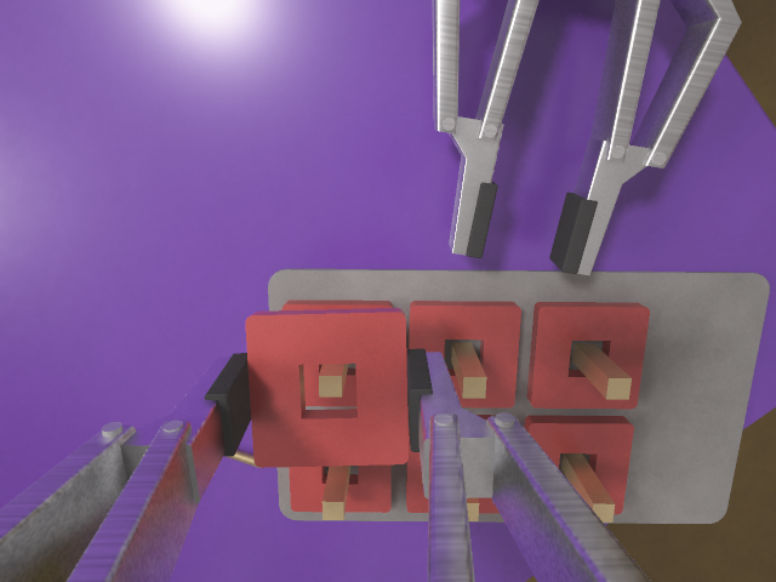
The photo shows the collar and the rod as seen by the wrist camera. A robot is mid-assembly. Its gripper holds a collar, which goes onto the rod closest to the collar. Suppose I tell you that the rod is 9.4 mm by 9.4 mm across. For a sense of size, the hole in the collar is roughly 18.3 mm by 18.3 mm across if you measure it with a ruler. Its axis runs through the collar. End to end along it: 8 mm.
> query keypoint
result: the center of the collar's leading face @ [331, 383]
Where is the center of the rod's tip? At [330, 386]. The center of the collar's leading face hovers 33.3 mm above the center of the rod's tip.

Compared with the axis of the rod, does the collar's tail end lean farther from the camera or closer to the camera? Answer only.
Closer
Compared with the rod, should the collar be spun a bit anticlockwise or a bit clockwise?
clockwise
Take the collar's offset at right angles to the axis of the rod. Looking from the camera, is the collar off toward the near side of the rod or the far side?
Near side
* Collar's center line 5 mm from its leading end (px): [329, 388]
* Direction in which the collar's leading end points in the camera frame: [0.00, -0.13, 0.99]
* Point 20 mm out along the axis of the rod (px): [324, 409]
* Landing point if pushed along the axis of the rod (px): [340, 348]
